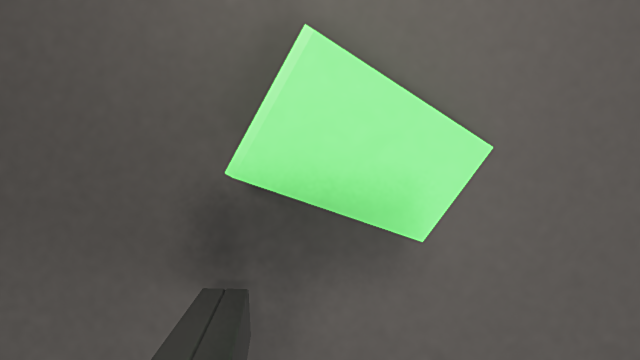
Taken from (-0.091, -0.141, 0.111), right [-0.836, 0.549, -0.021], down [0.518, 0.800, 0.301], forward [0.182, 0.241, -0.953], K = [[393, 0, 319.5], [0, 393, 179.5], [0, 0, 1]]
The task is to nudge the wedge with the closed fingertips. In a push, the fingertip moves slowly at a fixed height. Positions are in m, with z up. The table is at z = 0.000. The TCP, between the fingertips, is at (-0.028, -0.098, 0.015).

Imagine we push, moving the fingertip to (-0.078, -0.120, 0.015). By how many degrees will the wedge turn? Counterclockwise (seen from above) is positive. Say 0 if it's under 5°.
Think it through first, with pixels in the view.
The push goes from (228, 309) to (333, 158).
In the view, it goes mostly up.
The center of mass is at (348, 136).
The push's line passes through the center of mass.
Pushing up, through the center of mass, slides it with almost no turn.
Answer: 0

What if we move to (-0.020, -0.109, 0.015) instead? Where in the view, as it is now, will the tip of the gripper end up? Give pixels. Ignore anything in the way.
(182, 295)
